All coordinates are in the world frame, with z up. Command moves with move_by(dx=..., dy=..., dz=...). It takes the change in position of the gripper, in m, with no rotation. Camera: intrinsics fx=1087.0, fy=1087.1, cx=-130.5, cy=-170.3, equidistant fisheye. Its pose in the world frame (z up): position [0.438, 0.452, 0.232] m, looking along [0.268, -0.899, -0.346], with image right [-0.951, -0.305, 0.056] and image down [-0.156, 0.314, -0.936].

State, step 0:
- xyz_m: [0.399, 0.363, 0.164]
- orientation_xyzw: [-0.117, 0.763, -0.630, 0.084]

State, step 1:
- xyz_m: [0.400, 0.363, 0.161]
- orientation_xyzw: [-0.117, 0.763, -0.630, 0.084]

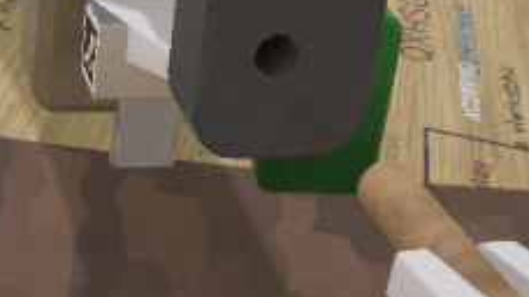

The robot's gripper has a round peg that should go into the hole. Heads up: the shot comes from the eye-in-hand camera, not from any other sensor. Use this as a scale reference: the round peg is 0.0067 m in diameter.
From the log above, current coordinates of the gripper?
[0.400, 0.363, 0.161]

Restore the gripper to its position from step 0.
move_by(dx=-0.001, dy=0.000, dz=0.003)

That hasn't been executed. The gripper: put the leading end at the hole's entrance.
move_by(dx=0.011, dy=-0.037, dz=-0.006)

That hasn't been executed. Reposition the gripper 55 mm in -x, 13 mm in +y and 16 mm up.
move_by(dx=-0.055, dy=0.013, dz=0.016)
